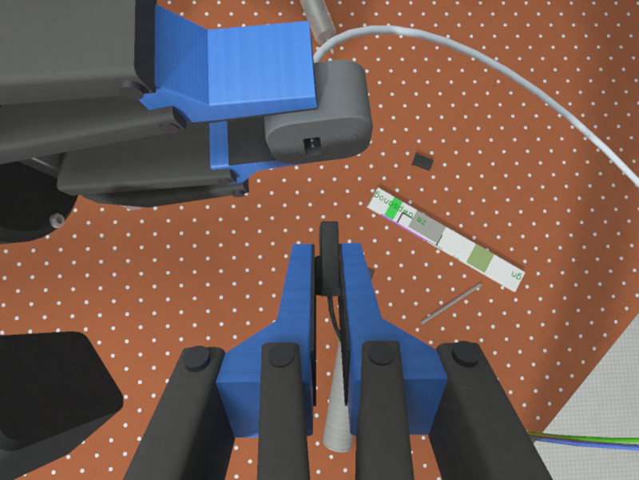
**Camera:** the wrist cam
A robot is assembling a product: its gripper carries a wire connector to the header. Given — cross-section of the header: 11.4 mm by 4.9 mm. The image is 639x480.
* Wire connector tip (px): (328, 224)
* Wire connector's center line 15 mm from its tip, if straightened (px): (334, 279)
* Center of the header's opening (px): (312, 146)
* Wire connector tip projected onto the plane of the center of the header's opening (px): (319, 143)
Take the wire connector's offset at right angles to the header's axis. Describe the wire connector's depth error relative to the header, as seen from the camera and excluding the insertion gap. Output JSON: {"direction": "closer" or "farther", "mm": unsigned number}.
{"direction": "closer", "mm": 2}
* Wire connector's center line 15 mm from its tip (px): (329, 279)
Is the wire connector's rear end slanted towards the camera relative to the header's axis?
No
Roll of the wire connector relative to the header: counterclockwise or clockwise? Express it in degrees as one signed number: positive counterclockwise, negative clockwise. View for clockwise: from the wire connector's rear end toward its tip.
-6
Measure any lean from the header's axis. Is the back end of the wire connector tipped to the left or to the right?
left
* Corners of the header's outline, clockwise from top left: (302, 138), (320, 136), (322, 154), (306, 156)
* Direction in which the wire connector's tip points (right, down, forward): [-0.02, -0.99, 0.10]
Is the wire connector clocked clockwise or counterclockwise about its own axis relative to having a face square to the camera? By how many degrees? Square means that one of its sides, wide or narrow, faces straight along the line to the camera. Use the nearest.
Clockwise, 4°
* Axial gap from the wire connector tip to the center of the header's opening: 24 mm
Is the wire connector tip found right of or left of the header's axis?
Right
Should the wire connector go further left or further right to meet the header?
left
